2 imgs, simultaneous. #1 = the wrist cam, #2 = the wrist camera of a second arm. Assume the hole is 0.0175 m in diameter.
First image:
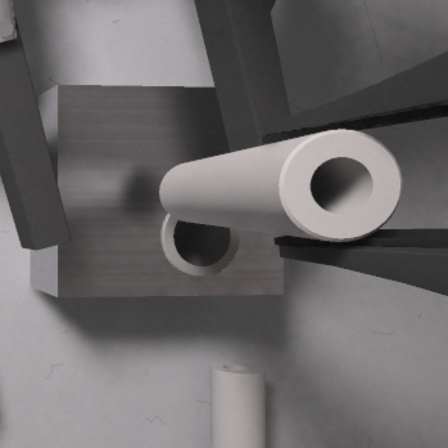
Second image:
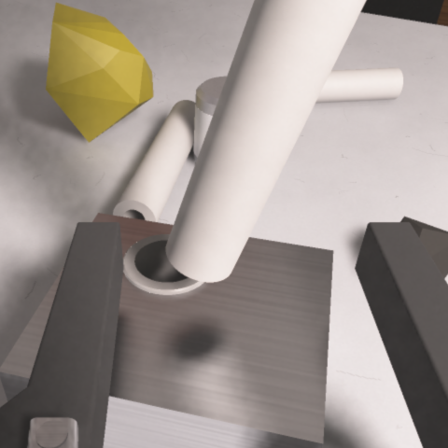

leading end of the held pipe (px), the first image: (190,192)
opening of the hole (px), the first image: (202,236)
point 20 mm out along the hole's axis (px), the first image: (242,239)
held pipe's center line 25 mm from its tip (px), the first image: (217,191)
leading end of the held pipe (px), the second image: (199,256)
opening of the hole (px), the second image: (167,260)
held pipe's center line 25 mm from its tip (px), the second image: (238,166)
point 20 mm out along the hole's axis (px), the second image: (167,196)
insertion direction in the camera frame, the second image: [-0.01, 0.75, 0.66]
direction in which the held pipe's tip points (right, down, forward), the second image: [-0.27, 0.69, 0.67]
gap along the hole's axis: 13.8 mm
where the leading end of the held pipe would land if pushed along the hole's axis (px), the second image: (197,299)
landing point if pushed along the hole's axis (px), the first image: (166,193)
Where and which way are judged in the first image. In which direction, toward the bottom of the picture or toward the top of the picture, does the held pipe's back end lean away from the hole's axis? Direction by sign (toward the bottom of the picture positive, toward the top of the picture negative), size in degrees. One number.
+1
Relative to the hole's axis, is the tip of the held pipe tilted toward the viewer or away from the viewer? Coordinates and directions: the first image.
away
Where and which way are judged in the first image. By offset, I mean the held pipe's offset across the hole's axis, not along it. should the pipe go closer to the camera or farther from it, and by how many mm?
farther from the camera, 11.1 mm
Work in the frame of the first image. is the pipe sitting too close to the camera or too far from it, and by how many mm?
too close to the camera, 11.1 mm
